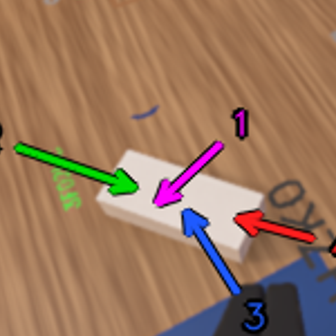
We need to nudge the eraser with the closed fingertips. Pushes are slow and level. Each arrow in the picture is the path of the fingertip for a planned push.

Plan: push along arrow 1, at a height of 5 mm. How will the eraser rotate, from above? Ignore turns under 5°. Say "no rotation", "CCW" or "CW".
CCW
